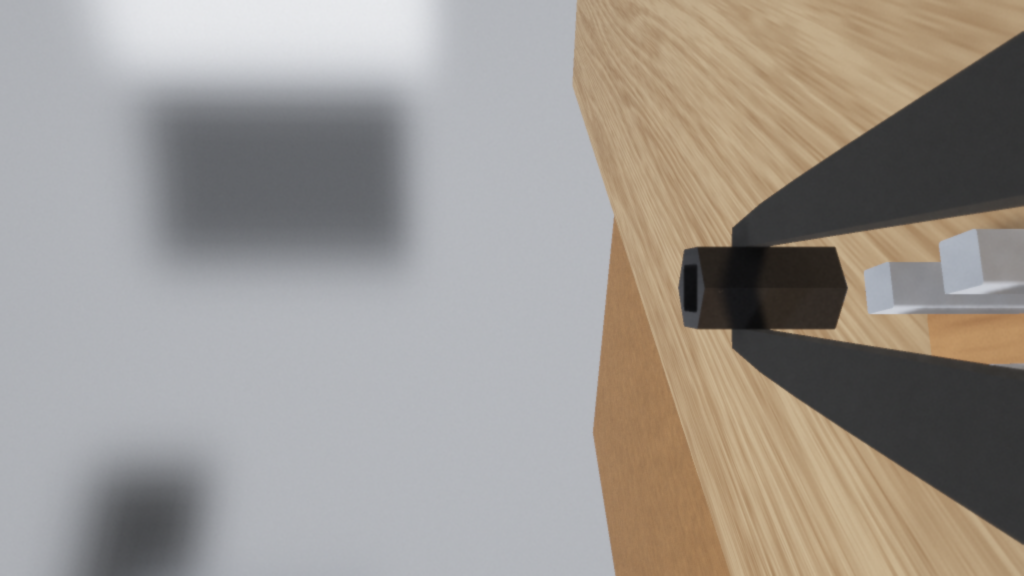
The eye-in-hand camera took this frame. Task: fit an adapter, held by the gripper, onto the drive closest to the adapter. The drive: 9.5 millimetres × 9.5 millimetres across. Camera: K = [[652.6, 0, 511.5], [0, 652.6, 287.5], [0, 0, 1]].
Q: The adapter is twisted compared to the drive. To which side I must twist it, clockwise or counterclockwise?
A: Counterclockwise
